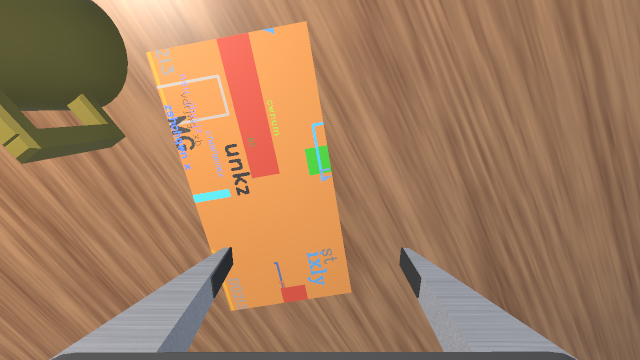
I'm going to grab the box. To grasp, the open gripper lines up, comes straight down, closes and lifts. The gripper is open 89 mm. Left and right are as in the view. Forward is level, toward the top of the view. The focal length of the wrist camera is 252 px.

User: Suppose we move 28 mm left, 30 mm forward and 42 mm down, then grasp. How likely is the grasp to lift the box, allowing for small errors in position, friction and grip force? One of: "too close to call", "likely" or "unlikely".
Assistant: likely
